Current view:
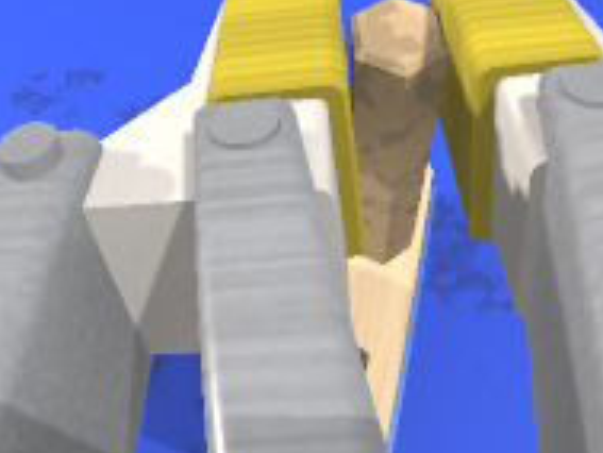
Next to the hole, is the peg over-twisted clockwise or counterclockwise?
counterclockwise
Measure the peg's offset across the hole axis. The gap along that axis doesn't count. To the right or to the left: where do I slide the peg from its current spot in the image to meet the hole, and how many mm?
To the left, 6.9 mm
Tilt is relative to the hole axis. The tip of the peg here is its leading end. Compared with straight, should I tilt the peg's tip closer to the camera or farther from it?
Closer to the camera.
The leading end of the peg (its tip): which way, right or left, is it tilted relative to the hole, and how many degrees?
Left, 2°
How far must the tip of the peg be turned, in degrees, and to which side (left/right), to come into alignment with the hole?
2 degrees, right
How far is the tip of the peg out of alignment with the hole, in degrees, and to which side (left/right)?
2 degrees, left
